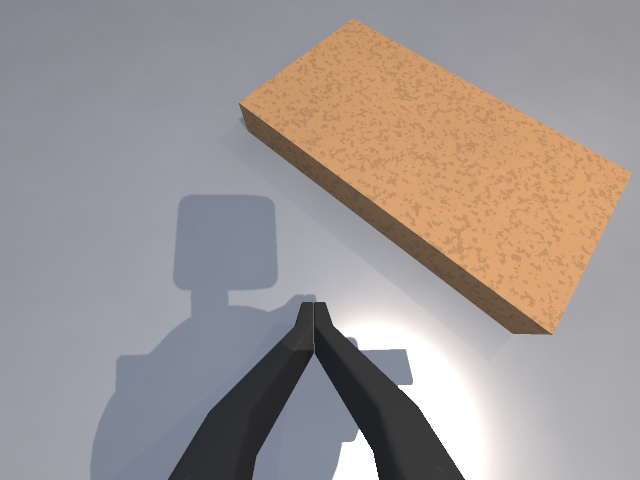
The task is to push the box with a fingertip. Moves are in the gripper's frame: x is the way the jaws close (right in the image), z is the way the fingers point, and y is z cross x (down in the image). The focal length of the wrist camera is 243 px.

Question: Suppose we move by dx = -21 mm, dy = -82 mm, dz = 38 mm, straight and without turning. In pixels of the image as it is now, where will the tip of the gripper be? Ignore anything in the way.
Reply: (268, 124)

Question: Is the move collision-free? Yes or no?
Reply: Yes
